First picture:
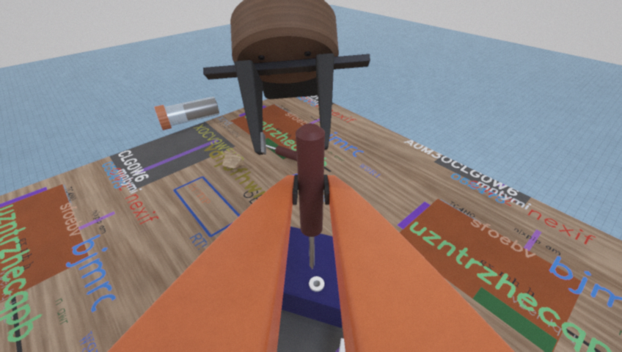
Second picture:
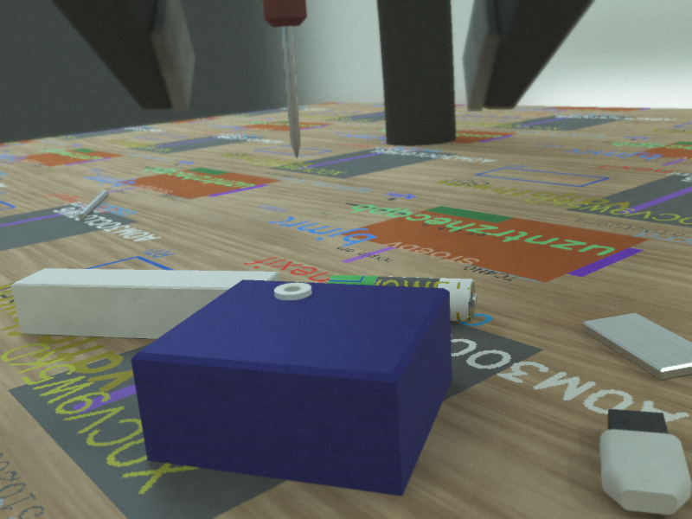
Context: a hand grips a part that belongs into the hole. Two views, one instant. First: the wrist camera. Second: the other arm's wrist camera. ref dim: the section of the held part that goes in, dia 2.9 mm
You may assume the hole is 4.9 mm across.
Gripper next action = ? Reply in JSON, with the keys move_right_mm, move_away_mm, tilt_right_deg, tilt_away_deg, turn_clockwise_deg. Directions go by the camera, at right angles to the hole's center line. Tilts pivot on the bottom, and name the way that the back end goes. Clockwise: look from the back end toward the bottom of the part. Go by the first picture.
{"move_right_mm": 2.9, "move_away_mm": 10.7, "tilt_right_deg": 0, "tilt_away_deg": 0, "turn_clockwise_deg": 0}
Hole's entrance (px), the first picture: (316, 283)
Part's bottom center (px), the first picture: (312, 269)
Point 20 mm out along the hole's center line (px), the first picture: (316, 266)
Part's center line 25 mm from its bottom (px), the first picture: (311, 242)
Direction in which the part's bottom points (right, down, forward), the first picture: [0.01, 0.77, 0.64]
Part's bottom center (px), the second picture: (296, 158)
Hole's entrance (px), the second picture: (292, 288)
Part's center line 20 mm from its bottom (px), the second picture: (290, 83)
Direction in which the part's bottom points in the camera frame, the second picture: [0.06, 0.96, 0.29]
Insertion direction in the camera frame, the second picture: [0.07, 0.96, 0.28]
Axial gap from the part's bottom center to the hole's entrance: 34 mm
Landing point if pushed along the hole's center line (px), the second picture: (307, 276)
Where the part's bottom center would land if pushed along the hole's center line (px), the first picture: (312, 298)
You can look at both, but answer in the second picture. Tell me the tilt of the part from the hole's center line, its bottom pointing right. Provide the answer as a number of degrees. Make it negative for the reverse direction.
0
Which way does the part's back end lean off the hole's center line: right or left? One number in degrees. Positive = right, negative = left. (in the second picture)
0
